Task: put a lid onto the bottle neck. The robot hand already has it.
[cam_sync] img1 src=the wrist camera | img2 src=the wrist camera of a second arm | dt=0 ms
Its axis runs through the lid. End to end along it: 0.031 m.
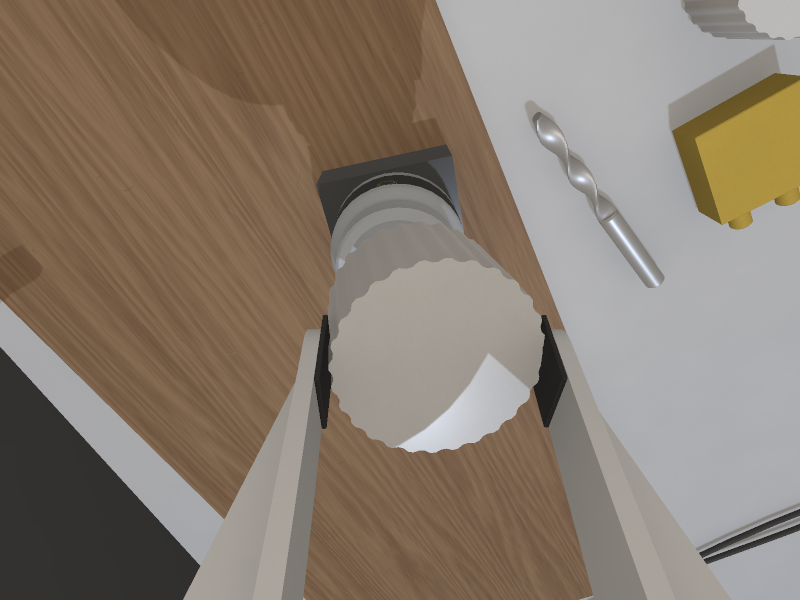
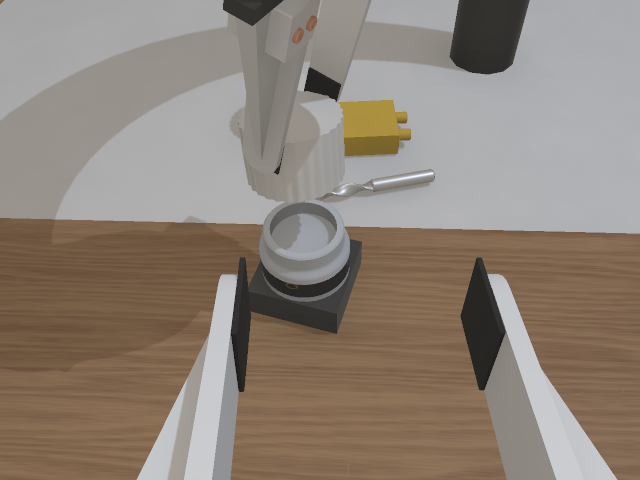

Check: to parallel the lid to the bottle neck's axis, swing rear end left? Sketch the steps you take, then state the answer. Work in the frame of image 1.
Leading end at (415, 307)
30 mm back along its center line: (439, 362)
If it were straight, that would be at (422, 375)
The difference has a component of 17.5 px right
At about 4.66 px/mm, that's 17.5 / 4.66 = 3.8 mm
Its rear end leans asin(3.8 / 30) = 7° that way, so its leading end points left
Answer: yes

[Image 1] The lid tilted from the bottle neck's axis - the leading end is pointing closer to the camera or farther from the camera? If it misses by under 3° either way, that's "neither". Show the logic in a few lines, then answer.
If it were straight, the lid would be seen about 30° from end-on
It's seen about 25° from end-on
Its rear end leans 30 - 25 = 5° closer to the camera, so its leading end points farther from the camera
Answer: farther

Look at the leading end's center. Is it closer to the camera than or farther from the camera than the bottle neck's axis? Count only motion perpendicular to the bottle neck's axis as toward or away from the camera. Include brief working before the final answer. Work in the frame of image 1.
Image 1: leading end at (415, 307), bottle neck at (399, 270)
Image 2: leading end at (296, 172), bottle neck at (303, 226)
Let g be the gap along the axis, d the offset away from image 1's camera, and s the offset to the right in image 1
s ≈ 4.0 mm
In image 1 it looks 10.2 mm out along the axis: 0.42 g + 0.91 d - 0.03 s = 10.2
In image 2 it looks 26.0 mm out along the axis: 0.66 g - 0.37 d + 0.66 s = 26.0
Solving: g = 33.2 mm, d = -4.0 mm
Answer: closer

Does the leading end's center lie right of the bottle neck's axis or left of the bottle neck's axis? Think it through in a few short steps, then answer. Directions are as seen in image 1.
Leading end at (415, 307), bottle neck at (399, 270)
Gap along the axis ≈ 33.1 mm
Pushed straight on, it lands at (410, 257)
Its miss has a component of 12.1 px right
Scale that way ≈ 3.03 px/mm
Offset = 12.1 / 3.03 = 4.0 mm
Answer: right
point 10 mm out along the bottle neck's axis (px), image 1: (400, 283)
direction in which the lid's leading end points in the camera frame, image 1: [-0.14, -0.38, 0.92]
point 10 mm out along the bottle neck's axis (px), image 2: (302, 213)
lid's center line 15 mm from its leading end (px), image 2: (293, 145)
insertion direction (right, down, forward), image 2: [0.02, 0.64, 0.77]
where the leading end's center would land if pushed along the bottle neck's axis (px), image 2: (299, 219)

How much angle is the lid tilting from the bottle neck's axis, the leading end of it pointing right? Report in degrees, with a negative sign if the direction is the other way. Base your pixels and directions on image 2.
1

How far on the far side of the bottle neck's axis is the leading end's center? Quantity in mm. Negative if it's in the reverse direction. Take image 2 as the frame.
5.5

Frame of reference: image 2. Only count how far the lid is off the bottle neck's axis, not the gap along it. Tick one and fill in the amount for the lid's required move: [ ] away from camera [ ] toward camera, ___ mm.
Toward camera, 5.5 mm
